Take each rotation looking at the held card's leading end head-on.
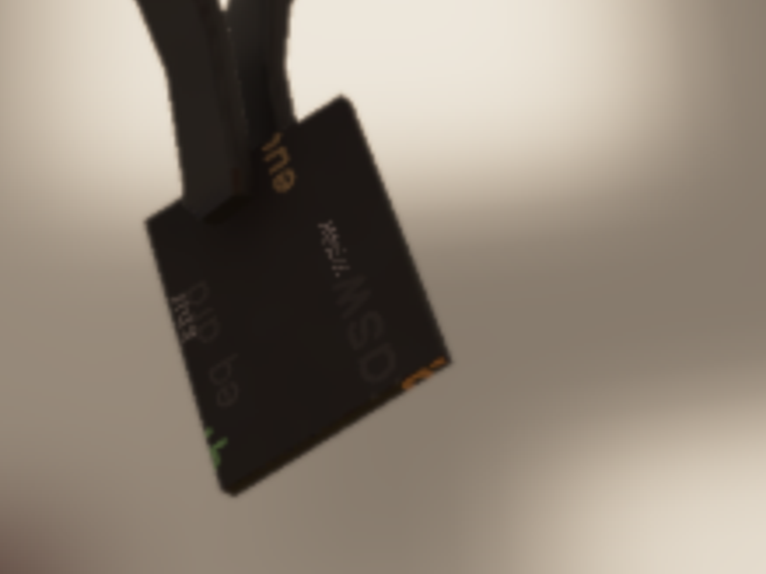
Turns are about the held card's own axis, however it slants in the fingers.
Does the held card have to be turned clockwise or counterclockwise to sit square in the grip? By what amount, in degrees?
Counterclockwise, 15°
